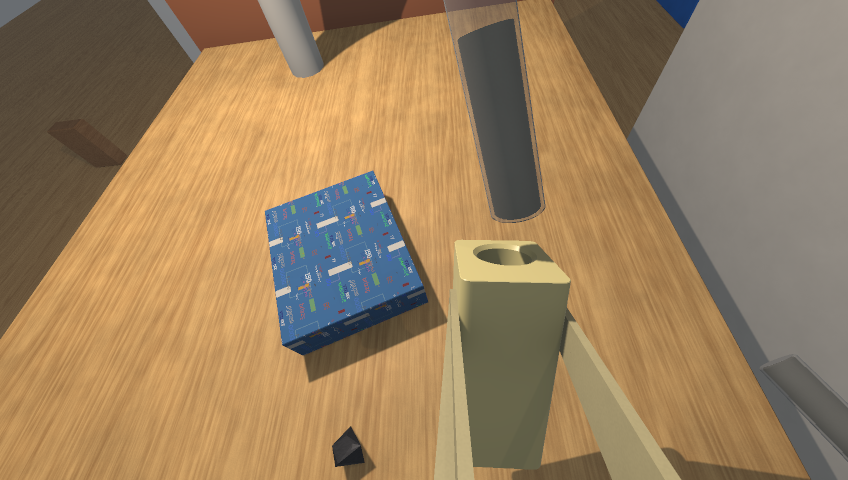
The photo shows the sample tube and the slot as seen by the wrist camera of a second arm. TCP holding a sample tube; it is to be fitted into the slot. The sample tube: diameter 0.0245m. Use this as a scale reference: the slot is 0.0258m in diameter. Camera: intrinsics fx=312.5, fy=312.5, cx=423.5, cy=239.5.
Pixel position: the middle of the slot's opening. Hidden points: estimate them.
(504, 253)
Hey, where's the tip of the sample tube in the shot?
(517, 212)
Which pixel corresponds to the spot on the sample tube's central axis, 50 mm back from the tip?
(497, 98)
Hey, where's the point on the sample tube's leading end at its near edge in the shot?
(518, 222)
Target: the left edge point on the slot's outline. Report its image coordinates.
(477, 250)
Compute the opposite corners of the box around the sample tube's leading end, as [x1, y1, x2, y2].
[493, 202, 542, 223]
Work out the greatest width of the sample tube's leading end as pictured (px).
50 px
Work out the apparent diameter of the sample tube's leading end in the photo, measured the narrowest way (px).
19 px
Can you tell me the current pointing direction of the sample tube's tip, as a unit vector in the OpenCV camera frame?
[0.29, 0.87, 0.41]
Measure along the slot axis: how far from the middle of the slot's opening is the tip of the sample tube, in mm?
19.7 mm
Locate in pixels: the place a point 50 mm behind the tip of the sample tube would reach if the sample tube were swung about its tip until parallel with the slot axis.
(529, 94)
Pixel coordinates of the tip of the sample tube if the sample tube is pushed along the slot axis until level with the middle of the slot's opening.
(513, 252)
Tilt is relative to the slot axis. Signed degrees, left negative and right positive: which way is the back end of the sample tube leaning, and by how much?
-14°
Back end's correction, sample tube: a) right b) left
a
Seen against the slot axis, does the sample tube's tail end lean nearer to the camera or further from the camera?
nearer
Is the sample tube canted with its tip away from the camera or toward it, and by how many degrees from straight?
Tip away from the camera, 12°
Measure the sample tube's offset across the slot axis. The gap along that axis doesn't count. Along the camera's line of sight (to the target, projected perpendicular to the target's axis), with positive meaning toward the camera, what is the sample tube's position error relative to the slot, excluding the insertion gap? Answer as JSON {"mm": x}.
{"mm": -3.2}
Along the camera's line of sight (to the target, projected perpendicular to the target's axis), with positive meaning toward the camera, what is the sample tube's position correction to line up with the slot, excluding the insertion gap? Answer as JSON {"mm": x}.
{"mm": 3.2}
